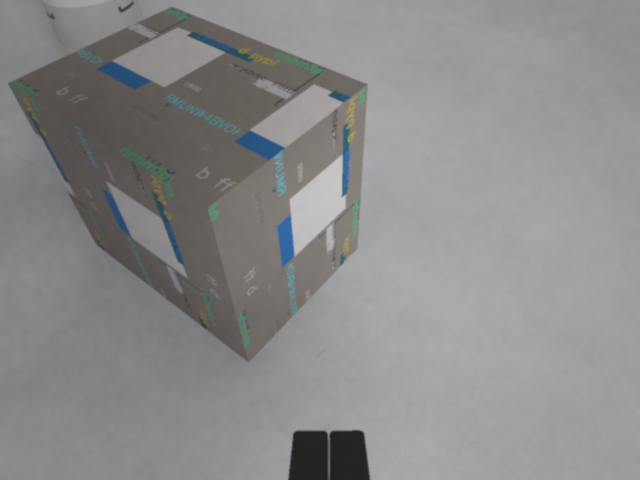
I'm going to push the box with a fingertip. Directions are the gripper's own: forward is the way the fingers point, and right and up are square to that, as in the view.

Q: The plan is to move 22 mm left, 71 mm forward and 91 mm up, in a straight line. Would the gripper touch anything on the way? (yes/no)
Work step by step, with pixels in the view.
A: Path of the gripper's tip: (328, 444) to (250, 33)
Height above the table: 35 mm to 66 mm
After 49 mm, a finger hits the box at (260, 221).
Answer: yes

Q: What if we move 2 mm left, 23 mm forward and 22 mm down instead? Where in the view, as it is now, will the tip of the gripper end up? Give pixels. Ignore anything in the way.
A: (321, 466)

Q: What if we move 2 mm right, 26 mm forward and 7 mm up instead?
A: (335, 356)
